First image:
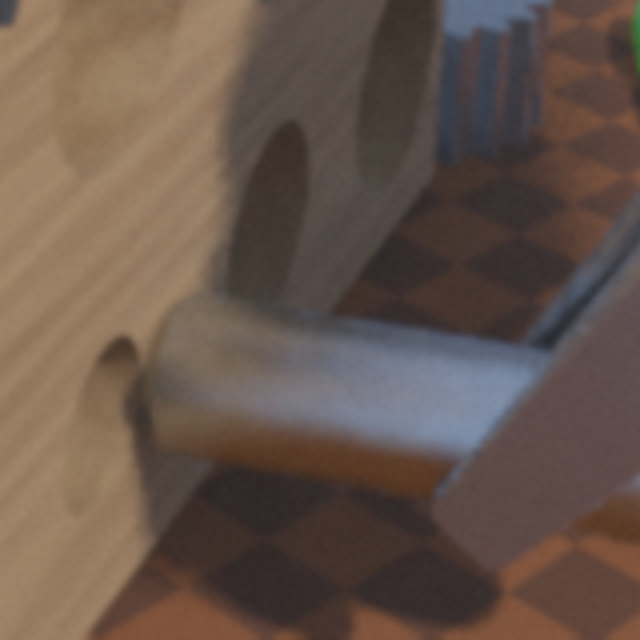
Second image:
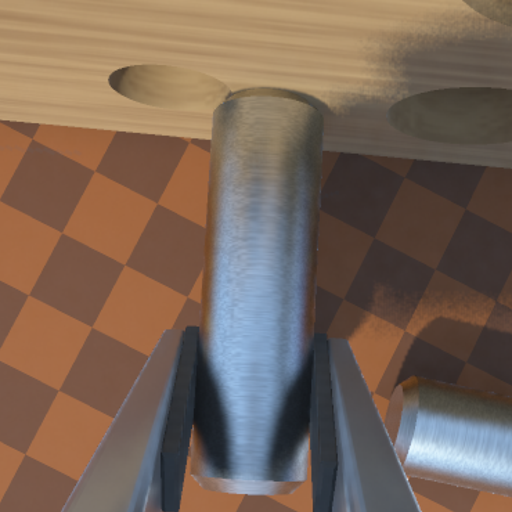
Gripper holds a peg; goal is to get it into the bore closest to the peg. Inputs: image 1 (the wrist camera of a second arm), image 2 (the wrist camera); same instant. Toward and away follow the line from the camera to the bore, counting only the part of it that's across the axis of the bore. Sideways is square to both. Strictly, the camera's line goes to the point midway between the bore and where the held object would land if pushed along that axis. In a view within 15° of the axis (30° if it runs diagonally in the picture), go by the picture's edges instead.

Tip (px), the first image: (166, 369)
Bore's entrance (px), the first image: (102, 424)
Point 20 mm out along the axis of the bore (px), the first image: (282, 472)
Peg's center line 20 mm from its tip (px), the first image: (340, 400)
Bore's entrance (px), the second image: (170, 89)
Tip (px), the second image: (269, 106)
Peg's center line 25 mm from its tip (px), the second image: (260, 270)
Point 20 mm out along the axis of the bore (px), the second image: (158, 223)
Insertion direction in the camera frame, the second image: [0.08, -1.00, 0.05]
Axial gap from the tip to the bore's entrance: 1 mm
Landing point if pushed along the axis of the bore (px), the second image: (269, 102)
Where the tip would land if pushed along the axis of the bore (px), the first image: (161, 367)
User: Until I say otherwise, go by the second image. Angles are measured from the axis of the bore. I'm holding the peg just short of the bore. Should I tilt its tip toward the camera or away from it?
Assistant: Toward the camera.
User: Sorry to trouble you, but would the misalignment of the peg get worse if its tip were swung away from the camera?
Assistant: Yes
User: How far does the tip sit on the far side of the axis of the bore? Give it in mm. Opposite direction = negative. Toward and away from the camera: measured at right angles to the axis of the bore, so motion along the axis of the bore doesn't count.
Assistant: 1
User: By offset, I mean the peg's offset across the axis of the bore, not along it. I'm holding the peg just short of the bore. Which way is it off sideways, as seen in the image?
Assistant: Right.
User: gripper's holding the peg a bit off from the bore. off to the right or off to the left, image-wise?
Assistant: to the right
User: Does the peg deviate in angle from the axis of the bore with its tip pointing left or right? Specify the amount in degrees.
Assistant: 1° left
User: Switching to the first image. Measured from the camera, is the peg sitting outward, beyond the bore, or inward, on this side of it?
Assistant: Outward
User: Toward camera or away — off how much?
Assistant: 13 mm away from the camera.
